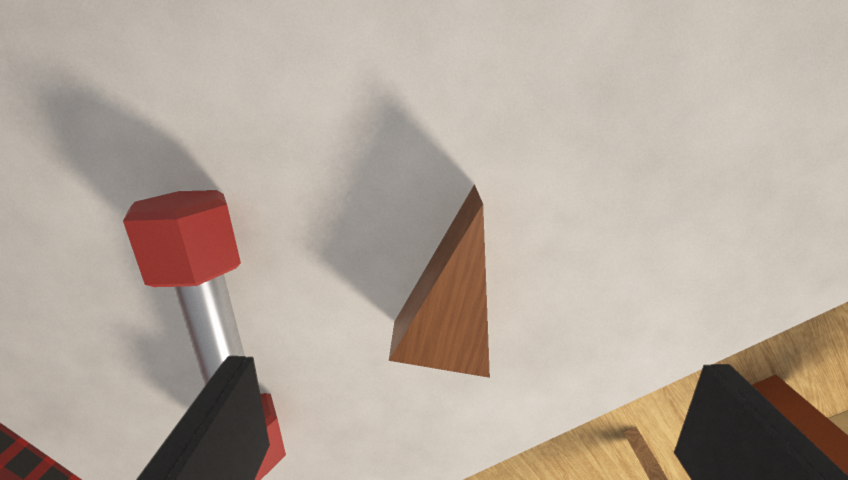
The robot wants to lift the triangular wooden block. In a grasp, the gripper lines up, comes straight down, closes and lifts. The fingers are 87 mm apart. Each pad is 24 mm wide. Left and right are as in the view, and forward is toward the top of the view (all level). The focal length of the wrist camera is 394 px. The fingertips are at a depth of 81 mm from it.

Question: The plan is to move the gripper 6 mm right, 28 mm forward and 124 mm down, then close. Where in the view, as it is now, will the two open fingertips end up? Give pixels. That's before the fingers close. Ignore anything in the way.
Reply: (369, 158) and (554, 160)

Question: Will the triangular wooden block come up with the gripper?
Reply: No.

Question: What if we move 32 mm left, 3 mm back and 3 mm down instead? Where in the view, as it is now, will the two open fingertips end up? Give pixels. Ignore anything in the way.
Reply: (121, 401) and (524, 408)

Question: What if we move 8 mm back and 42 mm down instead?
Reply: (320, 320) and (599, 324)

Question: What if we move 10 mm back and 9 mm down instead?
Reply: (284, 404) and (652, 411)

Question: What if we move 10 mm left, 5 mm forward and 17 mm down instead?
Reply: (245, 333) and (606, 339)
